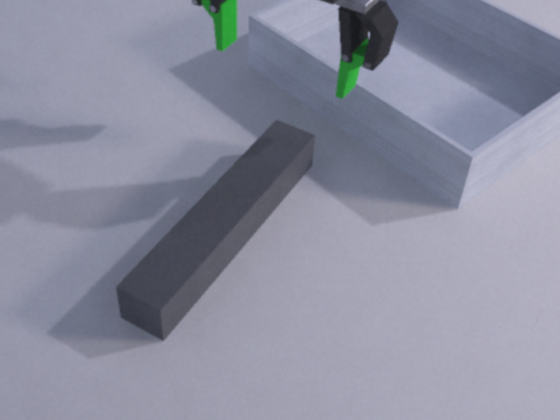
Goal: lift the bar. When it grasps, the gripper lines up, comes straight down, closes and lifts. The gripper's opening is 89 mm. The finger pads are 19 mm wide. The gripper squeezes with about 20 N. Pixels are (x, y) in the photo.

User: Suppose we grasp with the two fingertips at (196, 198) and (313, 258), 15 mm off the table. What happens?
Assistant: It's held firmly, and lifts cleanly.
